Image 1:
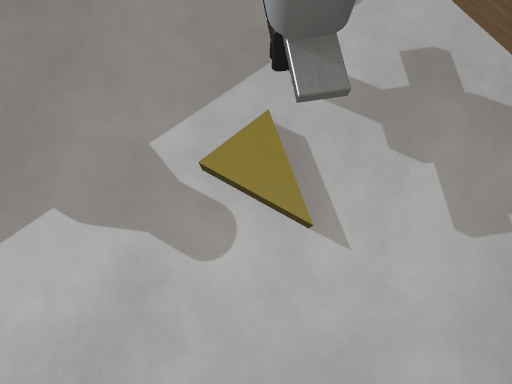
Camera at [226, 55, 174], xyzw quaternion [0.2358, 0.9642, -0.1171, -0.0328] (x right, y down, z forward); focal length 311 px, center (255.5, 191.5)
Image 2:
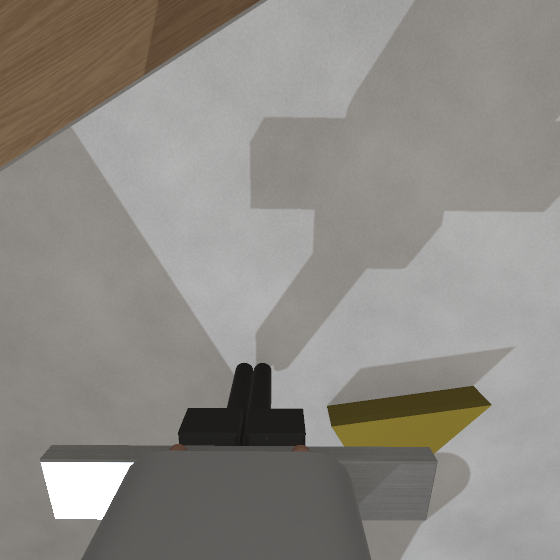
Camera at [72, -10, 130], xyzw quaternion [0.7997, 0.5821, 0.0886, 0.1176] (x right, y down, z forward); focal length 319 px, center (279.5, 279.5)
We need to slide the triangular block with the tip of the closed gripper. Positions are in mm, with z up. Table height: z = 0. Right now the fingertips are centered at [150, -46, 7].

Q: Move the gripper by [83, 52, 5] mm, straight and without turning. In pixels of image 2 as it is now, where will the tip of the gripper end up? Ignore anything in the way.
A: [409, 498]

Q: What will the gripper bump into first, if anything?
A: The triangular block

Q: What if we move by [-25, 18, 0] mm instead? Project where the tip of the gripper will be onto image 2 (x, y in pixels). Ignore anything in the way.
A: [274, 322]
